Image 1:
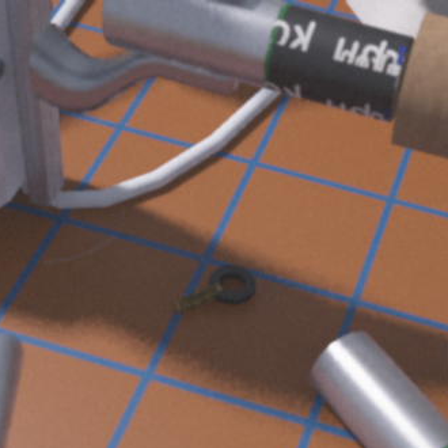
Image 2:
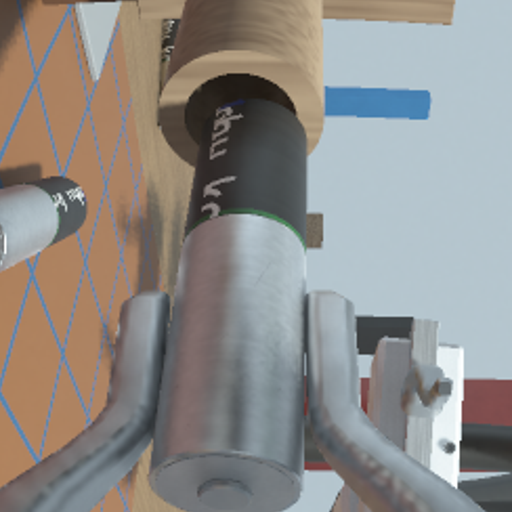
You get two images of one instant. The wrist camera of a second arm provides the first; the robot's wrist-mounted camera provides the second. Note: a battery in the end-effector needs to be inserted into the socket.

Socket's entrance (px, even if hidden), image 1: [409, 79]
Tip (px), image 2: [253, 140]
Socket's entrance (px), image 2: [240, 119]
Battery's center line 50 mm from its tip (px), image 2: [233, 384]
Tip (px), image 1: [403, 80]
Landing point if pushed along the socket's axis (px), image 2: [254, 137]
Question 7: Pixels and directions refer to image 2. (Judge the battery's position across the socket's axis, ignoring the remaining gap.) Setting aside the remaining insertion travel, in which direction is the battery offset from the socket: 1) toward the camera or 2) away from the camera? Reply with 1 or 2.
2
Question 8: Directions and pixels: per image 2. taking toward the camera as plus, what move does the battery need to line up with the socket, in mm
+3.7 mm
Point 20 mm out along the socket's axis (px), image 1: [320, 57]
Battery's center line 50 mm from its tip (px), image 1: [182, 20]
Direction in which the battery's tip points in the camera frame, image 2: [0.03, -0.77, 0.63]
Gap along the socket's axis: 0.8 mm
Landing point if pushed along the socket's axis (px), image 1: [406, 81]
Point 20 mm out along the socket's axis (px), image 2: [231, 200]
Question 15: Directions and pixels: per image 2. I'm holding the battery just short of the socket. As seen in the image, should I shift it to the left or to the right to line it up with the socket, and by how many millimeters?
To the left, 2.6 mm
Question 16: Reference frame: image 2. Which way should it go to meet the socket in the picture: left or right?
Left
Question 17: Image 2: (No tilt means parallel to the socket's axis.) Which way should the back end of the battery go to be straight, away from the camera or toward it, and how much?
Away from the camera, 2 degrees.
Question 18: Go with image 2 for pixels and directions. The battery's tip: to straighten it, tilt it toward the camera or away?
Toward, by 2°.
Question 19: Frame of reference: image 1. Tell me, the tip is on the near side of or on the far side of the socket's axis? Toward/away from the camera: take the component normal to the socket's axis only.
Near side
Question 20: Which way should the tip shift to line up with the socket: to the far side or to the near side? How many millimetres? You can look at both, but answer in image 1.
Far side, 4.5 mm
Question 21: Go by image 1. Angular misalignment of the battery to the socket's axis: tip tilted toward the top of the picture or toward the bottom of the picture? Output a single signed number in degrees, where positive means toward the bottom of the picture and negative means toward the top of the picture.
1
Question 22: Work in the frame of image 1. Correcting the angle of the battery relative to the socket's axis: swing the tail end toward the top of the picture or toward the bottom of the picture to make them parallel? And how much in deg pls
Down, 1°
